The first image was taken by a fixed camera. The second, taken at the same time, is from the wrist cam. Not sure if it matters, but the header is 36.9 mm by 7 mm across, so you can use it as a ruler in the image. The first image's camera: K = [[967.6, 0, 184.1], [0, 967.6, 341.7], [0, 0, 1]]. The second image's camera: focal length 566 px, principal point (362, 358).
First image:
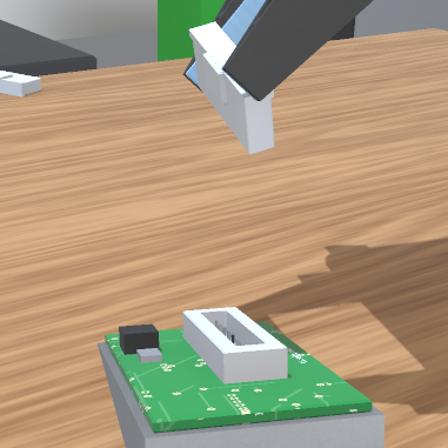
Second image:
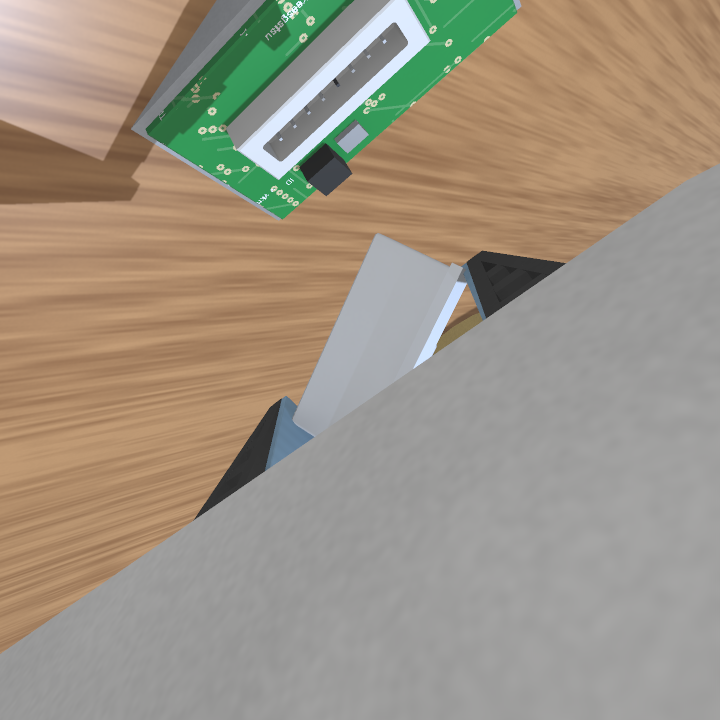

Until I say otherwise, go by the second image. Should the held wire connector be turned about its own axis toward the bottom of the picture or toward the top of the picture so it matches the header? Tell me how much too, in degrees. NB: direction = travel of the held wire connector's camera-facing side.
5° up
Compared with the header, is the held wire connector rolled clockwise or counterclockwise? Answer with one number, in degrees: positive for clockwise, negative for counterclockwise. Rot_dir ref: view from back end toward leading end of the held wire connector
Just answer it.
-5
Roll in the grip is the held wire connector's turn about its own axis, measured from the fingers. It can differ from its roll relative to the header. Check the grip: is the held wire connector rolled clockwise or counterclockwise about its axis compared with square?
Counterclockwise
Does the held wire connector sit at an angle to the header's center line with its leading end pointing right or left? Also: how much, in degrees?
31° left
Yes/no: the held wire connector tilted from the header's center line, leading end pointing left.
Yes
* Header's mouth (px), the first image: (230, 326)
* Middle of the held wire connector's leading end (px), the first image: (234, 115)
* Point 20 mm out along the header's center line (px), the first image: (228, 245)
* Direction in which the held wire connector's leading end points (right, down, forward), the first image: [0.13, 0.70, 0.70]
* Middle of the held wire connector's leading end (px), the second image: (339, 330)
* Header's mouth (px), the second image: (333, 96)
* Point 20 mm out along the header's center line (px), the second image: (374, 160)
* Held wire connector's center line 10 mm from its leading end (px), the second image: (386, 357)
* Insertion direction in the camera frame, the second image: [-0.42, -0.81, 0.40]
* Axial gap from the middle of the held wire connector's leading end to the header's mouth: 49.7 mm
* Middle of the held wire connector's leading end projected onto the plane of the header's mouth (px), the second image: (243, 144)
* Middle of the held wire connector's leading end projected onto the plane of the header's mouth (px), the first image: (238, 308)
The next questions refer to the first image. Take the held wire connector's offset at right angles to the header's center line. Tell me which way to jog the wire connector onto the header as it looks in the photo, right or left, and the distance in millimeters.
Left, 2.1 millimeters
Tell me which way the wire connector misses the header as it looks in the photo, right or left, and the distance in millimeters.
Right, 2.1 millimeters
